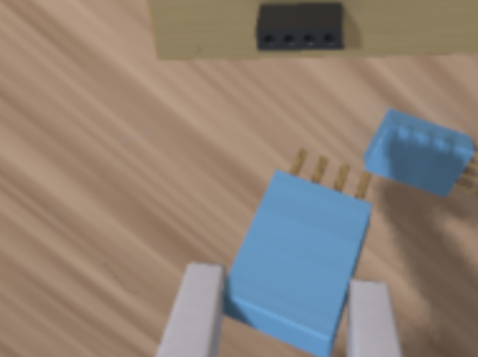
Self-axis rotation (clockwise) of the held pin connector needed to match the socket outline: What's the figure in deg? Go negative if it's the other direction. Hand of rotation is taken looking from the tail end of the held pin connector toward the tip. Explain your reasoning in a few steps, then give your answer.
Across its tip, its midline runs from [299, 150] to [371, 175]
Matched to the socket, that would run from [299, 153] to [371, 171]
So it's rolled about 8° clockwise
Answer: -8
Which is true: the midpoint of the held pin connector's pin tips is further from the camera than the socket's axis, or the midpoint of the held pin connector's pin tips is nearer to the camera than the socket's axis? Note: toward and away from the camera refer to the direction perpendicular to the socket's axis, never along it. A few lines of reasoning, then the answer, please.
Tip at [334, 162], socket at [299, 39]
Gap along the axis ≈ 16.8 mm
Pushed straight in, it lands at [335, 85]
Its miss has a component of 43.4 px further from the camera
Scale that way ≈ 4.55 px/mm
Offset = 43.4 / 4.55 = 9.5 mm
Answer: further
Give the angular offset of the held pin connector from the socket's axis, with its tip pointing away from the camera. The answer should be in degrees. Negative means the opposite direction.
-2
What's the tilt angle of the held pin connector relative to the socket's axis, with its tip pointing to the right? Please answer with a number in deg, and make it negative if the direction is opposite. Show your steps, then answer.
Tip at [334, 162]
20 mm back along its center line: [290, 280]
If it were straight, that would be at [334, 285]
The difference has a component of 43.5 px to the left
At about 7.53 px/mm, that's 43.5 / 7.53 = 5.8 mm
Its tail end leans asin(5.8 / 20) = 17° that way, so its tip points to the right
Answer: 17
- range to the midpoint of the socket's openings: 13.6 cm
